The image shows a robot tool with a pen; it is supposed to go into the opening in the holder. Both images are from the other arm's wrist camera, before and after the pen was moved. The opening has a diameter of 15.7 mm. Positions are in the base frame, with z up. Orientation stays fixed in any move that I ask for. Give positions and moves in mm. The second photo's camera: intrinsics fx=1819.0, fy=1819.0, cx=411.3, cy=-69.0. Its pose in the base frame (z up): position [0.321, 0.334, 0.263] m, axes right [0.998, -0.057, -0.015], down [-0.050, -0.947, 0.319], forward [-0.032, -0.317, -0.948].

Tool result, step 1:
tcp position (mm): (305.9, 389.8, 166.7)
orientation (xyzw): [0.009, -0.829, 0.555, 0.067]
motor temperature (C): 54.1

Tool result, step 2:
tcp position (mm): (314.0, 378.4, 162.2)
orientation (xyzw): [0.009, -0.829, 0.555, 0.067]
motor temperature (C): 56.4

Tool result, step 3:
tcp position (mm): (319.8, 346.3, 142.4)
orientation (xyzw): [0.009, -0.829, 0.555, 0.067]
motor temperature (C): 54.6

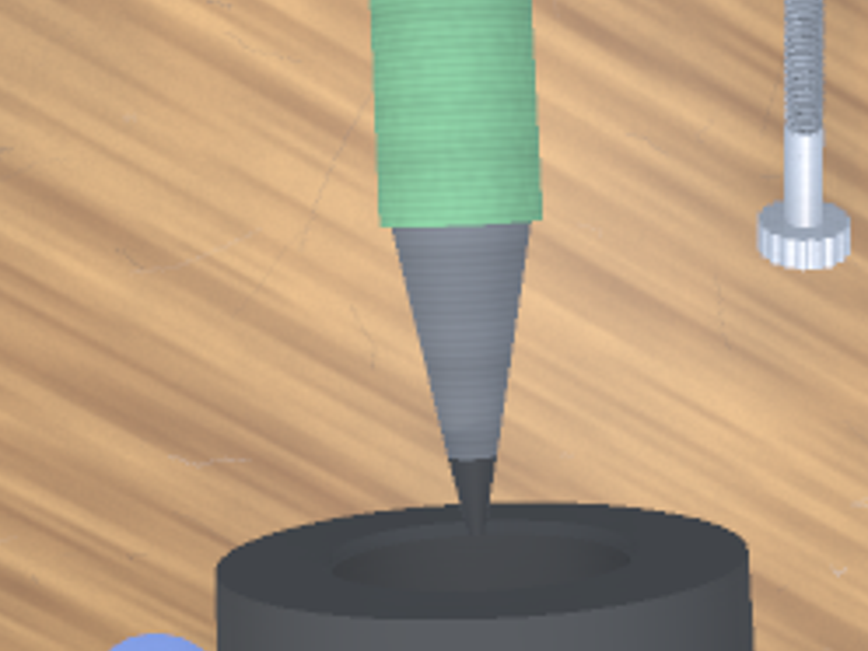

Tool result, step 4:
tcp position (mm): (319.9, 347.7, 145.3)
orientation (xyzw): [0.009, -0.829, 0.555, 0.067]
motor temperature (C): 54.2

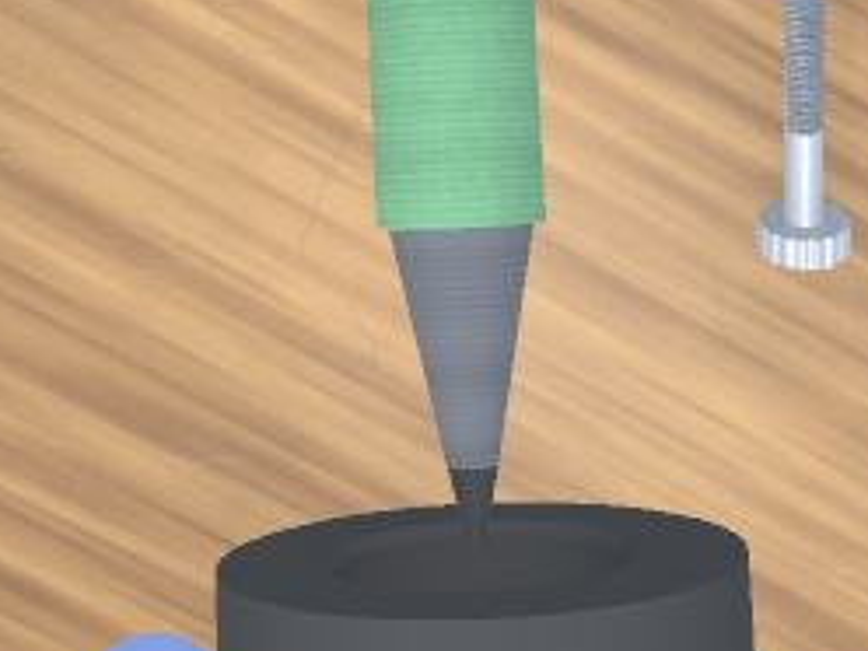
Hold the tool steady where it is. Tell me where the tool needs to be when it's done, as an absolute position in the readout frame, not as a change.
(319.9, 347.7, 145.3)
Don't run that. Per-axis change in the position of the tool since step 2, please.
(5.9, -30.7, -16.9)
